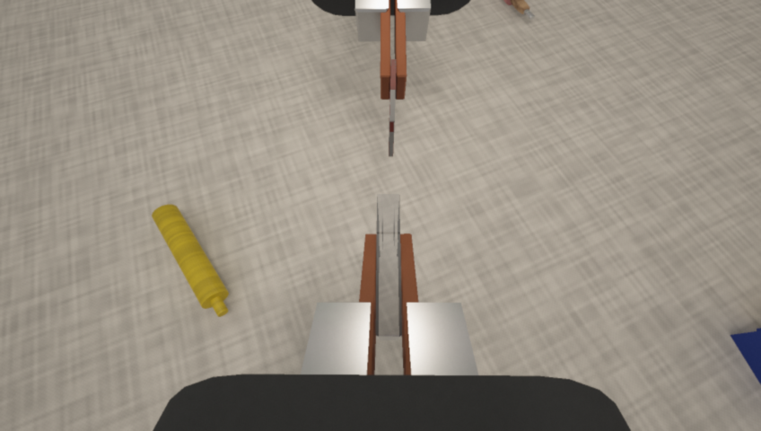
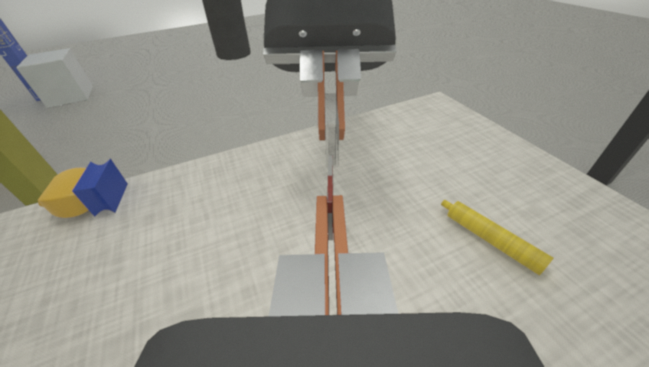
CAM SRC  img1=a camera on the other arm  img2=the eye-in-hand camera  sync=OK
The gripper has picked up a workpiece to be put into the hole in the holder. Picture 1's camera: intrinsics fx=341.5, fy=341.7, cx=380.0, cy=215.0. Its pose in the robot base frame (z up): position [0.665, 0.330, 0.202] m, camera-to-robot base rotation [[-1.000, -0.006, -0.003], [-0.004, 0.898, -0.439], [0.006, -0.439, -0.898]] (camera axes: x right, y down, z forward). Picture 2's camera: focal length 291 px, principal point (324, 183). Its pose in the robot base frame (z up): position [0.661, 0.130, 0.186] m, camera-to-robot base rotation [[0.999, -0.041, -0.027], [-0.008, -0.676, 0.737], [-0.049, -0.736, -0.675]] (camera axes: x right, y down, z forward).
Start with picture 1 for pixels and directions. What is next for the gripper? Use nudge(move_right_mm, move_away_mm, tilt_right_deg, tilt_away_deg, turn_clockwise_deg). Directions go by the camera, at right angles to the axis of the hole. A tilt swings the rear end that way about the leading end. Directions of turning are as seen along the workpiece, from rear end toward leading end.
nudge(-1.4, 2.3, -2, -2, 1)
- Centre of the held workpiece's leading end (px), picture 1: (391, 140)
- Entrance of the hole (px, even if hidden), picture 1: (388, 210)
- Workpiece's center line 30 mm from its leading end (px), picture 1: (393, 84)
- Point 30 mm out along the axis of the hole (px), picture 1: (387, 144)
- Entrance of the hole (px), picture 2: (332, 147)
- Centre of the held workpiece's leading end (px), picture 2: (331, 175)
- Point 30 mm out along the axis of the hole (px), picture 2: (333, 178)
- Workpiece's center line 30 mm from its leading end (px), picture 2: (330, 219)
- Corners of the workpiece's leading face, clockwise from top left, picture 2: (328, 155), (332, 155), (333, 192), (329, 192)
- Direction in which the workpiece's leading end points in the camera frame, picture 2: [0.03, -0.64, 0.76]
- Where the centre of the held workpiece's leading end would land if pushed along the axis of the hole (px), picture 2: (329, 143)
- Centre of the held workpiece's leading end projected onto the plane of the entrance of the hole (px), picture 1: (391, 208)

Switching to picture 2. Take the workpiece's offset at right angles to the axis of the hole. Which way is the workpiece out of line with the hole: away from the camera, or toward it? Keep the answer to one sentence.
It is out of line toward the camera.

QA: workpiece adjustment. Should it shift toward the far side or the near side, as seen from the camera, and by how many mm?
Far side, 2.3 mm
